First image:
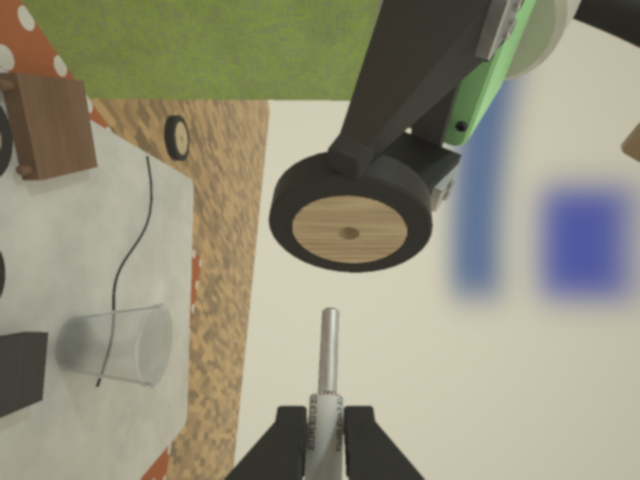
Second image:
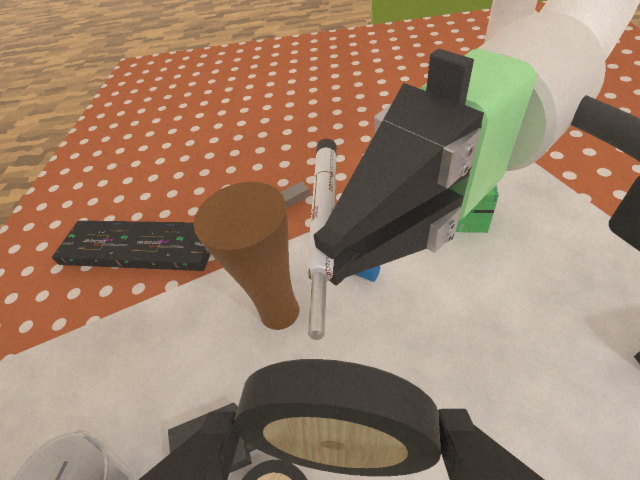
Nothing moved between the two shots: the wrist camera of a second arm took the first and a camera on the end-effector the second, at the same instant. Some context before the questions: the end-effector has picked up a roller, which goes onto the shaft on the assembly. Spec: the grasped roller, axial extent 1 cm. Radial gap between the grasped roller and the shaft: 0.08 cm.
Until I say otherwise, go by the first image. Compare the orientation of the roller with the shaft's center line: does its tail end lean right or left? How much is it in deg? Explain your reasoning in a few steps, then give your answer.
Leading end at [348, 233]
10 mm back along its center line: [350, 208]
If it were straight, that would be at [349, 206]
The difference has a component of 1.1 px right
At about 3.07 px/mm, that's 1.1 / 3.07 = 0.4 mm
Its tail end leans asin(0.4 / 10) = 2° that way, so its leading end points left
Final answer: 2° right
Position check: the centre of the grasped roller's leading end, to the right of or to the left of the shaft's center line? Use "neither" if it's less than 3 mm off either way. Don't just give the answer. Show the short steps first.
Leading end at [348, 233], shaft at [330, 309]
Gap along the axis ≈ 22.4 mm
Pushed straight on, it lands at [347, 301]
Its miss has a component of 16.1 px right
Scale that way ≈ 3.4 px/mm
Offset = 16.1 / 3.4 = 4.7 mm
Final answer: right
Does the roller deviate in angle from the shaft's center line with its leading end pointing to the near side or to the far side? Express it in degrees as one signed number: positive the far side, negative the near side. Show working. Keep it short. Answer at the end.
Leading end at [348, 233]
10 mm back along its center line: [350, 208]
If it were straight, that would be at [349, 206]
The difference has a component of 1.6 px to the far side
At about 1.7 px/mm, that's 1.6 / 1.7 = 0.9 mm
Its tail end leans asin(0.9 / 10) = 5° that way, so its leading end points to the near side
Final answer: -5
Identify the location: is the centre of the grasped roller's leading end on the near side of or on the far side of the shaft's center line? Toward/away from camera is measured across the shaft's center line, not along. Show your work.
The first image: leading end at [348, 233], shaft at [330, 309]
The second image: leading end at [338, 404], shaft at [316, 337]
Let g be the gap along the axis, d the offset away from the first image's camera, and s the offset to the right in the first image
s ≈ 4.7 mm
In the first image it looks 23.6 mm out along the axis: 0.95 g - 0.32 d + 0.01 s = 23.6
In the second image it looks 6.9 mm across the axis (right is positive): -0.99 d - 0.14 s = 6.9
Solving: g = 22.2 mm, d = -7.6 mm
Final answer: near side
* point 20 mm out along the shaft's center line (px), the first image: [333, 250]
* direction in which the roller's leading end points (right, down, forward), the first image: [-0.09, 0.82, -0.56]
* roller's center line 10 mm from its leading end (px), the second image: [334, 444]
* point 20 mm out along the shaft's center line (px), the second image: [312, 401]
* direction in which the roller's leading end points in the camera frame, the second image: [0.14, -0.72, 0.68]
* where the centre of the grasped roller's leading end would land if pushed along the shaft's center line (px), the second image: [339, 329]
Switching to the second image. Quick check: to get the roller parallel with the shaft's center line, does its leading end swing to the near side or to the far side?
near side
